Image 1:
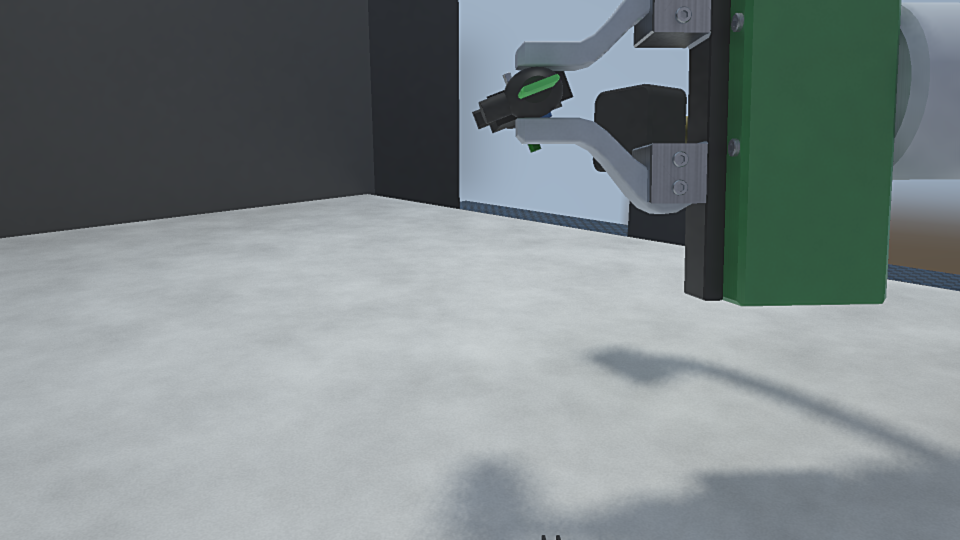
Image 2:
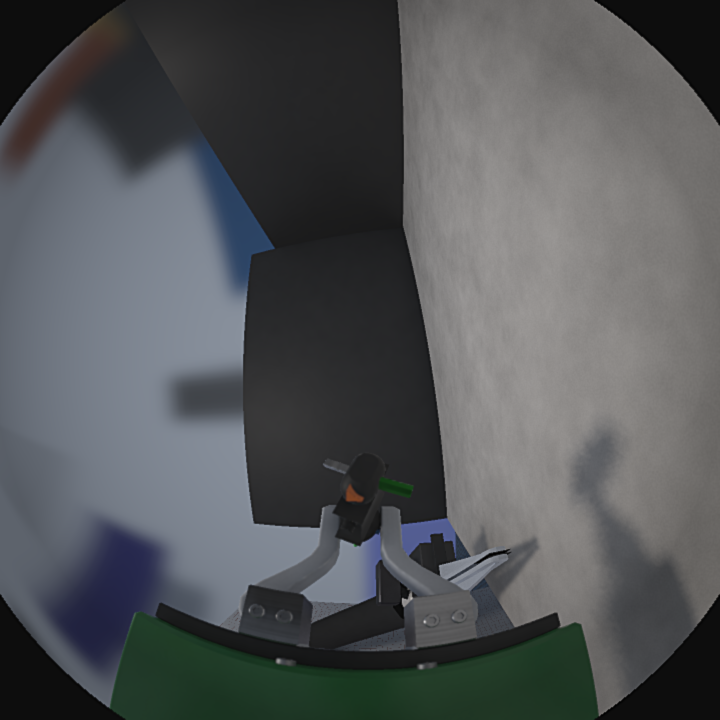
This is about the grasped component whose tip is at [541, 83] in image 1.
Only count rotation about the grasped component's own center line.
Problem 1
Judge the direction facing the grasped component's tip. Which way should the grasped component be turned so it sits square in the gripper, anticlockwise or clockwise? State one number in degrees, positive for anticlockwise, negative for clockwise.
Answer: -21
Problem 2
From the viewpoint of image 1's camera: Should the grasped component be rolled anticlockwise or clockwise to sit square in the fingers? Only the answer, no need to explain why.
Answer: Clockwise
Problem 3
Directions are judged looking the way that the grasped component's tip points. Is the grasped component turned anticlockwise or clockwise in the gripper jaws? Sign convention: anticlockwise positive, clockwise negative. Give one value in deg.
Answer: -21
